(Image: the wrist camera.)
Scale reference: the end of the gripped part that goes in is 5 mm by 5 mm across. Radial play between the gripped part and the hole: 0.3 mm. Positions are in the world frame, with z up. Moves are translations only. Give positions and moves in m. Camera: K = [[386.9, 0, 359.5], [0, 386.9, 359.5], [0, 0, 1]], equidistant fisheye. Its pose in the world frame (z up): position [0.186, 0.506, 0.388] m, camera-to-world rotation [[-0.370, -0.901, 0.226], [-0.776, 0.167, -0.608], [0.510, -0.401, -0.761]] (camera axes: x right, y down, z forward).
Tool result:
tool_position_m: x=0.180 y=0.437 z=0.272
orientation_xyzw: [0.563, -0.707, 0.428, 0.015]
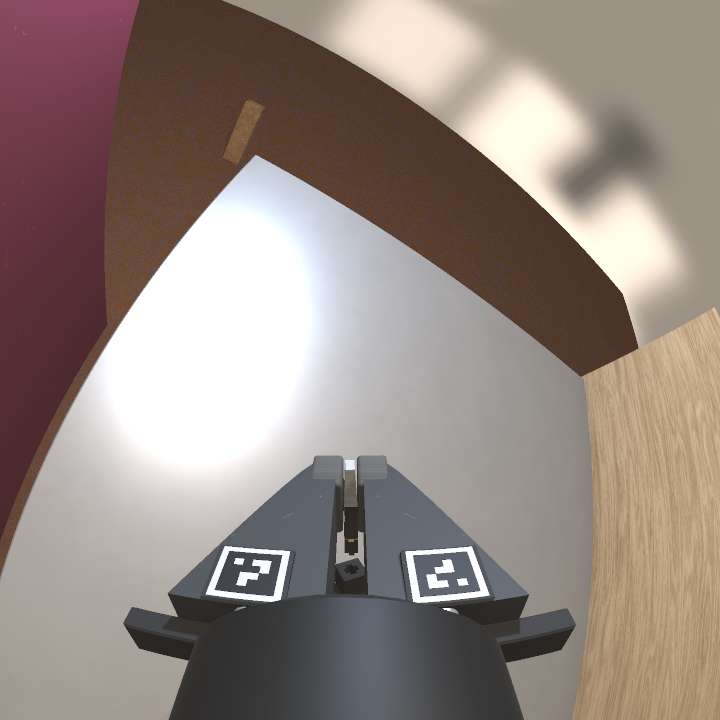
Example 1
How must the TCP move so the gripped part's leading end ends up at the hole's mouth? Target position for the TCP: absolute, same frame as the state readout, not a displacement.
x=0.170 y=0.435 z=0.261

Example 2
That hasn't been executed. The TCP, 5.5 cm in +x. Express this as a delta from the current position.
x=0.055 y=0.000 z=0.000
